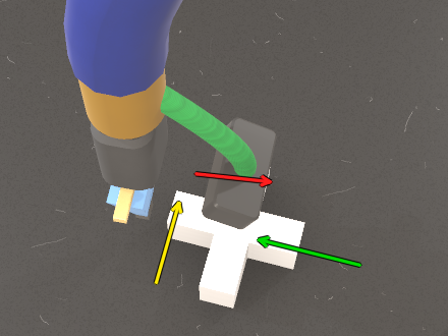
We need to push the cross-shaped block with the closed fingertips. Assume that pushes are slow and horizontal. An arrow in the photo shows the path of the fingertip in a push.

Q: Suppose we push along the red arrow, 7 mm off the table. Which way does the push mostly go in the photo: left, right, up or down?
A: right

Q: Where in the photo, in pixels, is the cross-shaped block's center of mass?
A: (235, 230)

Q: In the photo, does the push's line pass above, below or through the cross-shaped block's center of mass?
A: Above it

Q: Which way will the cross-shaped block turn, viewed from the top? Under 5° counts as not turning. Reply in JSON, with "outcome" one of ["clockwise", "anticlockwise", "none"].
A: {"outcome": "clockwise"}
